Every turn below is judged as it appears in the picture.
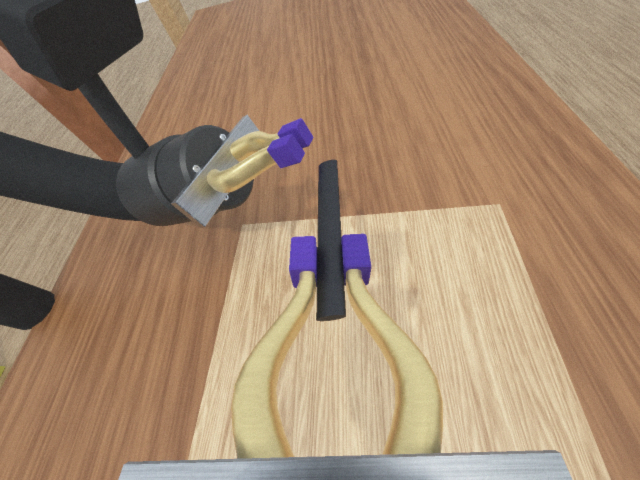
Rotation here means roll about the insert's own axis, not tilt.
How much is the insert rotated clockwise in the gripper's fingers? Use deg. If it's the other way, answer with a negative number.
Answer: -19
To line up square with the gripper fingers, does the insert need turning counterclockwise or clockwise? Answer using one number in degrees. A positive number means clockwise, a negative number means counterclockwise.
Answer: 19
